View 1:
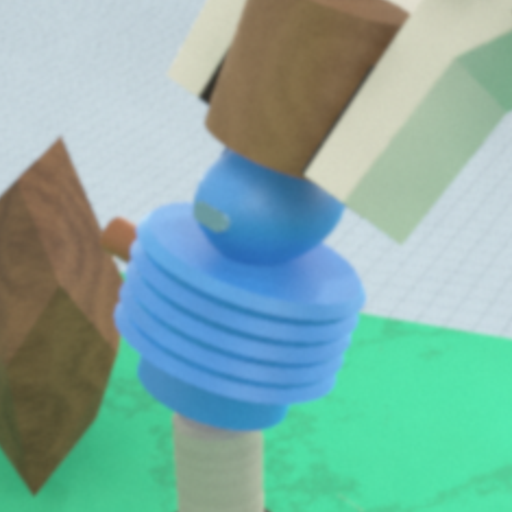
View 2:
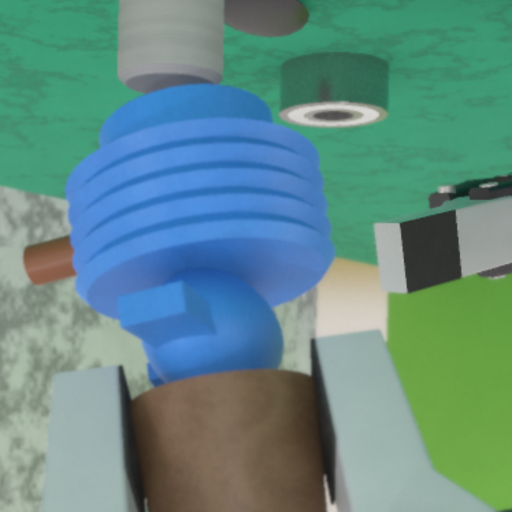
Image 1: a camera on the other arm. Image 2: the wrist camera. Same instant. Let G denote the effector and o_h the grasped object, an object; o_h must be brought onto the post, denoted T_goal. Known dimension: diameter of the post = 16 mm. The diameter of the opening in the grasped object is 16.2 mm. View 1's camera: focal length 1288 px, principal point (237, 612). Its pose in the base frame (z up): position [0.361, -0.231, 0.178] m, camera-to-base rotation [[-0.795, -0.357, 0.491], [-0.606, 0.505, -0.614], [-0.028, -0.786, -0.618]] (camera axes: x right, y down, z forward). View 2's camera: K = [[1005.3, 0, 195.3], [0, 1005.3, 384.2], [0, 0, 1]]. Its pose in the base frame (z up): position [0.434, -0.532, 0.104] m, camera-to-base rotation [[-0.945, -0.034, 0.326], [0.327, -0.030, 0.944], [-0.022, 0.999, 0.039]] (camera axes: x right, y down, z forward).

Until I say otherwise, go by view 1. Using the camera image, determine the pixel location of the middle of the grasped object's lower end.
(212, 390)
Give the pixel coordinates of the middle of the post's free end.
(216, 412)
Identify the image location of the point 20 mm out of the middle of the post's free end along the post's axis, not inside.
(212, 306)
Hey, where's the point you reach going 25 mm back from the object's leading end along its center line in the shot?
(255, 254)
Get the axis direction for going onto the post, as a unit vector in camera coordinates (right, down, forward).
[0.03, 0.79, 0.62]
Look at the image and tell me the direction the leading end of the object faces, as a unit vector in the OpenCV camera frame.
[-0.29, 0.77, 0.57]
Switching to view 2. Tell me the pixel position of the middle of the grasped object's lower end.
(185, 130)
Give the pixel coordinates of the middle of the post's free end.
(169, 85)
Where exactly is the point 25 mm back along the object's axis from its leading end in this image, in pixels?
(206, 281)
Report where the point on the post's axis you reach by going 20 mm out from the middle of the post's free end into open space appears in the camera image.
(167, 217)
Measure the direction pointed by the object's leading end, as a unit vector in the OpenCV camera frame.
[-0.13, -0.96, 0.24]
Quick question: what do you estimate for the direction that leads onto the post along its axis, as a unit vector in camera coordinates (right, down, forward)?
[0.02, -1.00, -0.04]
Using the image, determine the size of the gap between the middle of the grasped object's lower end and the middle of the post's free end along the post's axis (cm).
0.62
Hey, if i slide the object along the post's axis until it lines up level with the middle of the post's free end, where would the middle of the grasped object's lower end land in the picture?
(186, 89)
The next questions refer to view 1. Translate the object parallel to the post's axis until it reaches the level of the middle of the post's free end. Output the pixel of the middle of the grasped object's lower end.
(213, 421)
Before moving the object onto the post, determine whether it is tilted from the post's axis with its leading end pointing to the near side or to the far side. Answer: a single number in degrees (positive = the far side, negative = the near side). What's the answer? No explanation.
-1
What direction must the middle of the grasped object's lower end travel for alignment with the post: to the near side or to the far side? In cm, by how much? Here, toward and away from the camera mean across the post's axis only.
0.33 cm to the far side
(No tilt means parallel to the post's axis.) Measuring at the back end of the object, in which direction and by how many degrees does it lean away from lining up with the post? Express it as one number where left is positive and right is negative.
-18°
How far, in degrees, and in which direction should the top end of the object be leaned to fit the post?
18° to the left
